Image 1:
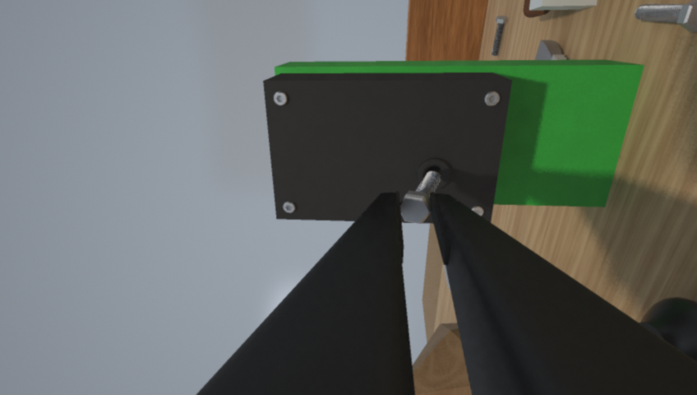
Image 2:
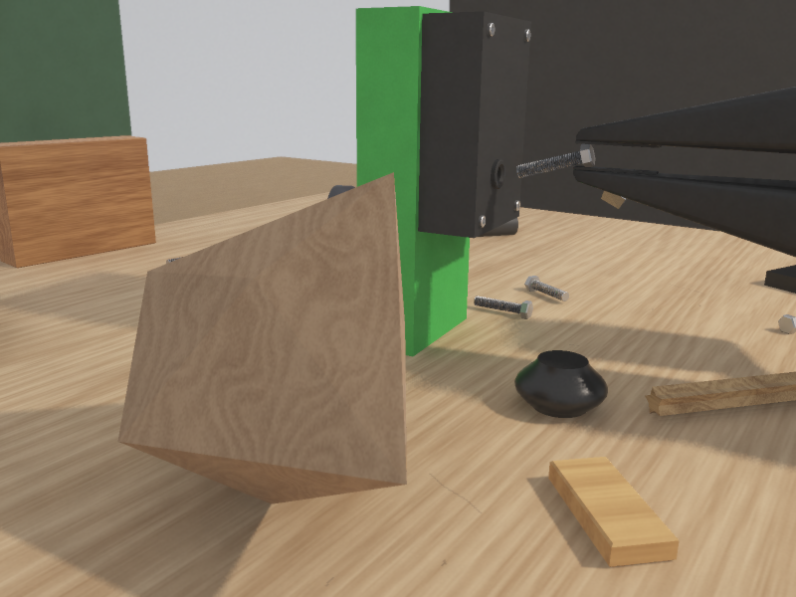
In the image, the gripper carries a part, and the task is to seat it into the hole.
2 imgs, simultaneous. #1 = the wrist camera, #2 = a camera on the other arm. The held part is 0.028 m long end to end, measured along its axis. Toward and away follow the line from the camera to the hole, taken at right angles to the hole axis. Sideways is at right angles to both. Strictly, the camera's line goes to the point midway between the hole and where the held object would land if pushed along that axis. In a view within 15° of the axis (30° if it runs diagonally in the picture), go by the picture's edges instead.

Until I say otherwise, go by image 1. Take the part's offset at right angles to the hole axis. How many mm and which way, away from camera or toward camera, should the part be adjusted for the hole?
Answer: 1.8 mm away from the camera.

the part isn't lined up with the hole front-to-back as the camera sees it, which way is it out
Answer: forward, toward the camera

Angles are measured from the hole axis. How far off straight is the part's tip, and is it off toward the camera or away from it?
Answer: 9°, away from the camera

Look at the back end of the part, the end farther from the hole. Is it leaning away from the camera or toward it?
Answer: Toward it

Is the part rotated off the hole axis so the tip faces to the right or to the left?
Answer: Right
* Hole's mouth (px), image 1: [434, 175]
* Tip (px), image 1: [433, 178]
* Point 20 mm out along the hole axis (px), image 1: [442, 198]
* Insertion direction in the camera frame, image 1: [0.09, -0.40, 0.91]
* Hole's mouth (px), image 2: [500, 174]
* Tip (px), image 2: [518, 171]
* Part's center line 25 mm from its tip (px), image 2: [583, 156]
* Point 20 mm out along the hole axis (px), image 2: [551, 178]
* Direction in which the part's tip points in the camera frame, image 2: [-0.87, 0.14, 0.48]
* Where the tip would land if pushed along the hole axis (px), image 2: [502, 170]
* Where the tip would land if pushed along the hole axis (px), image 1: [430, 171]
